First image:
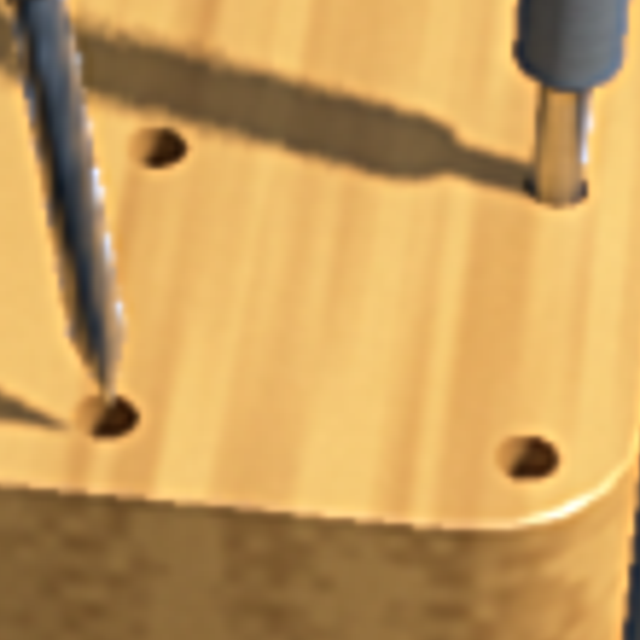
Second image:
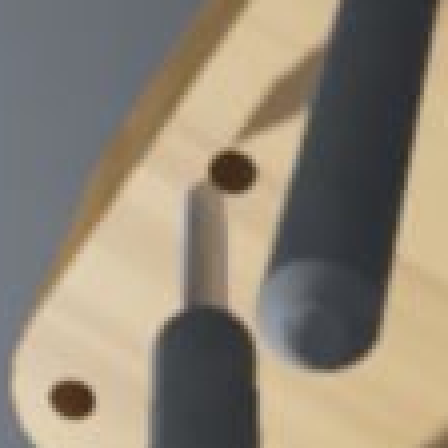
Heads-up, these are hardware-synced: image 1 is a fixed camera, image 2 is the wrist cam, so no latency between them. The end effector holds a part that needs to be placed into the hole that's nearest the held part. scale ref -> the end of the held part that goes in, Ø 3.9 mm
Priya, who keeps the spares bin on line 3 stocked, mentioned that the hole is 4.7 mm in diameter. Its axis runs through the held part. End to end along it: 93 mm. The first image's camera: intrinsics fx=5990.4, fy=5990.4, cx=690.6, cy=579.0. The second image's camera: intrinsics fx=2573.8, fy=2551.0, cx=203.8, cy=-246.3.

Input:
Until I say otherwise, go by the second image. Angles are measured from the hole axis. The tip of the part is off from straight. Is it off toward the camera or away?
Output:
away

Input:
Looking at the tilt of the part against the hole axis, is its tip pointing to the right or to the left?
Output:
Left

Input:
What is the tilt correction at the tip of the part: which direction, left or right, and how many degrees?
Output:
Right, 6.8°
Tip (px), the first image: (109, 401)
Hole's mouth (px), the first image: (105, 416)
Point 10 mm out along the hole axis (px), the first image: (107, 307)
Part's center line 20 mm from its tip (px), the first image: (66, 161)
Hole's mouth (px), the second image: (232, 172)
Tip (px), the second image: (204, 181)
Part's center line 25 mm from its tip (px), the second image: (204, 294)
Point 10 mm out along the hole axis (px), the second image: (215, 224)
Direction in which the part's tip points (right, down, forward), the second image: [0.00, -0.20, 0.98]
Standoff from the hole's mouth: 3 mm
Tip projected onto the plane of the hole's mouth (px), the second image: (209, 164)
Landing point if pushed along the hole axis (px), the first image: (108, 437)
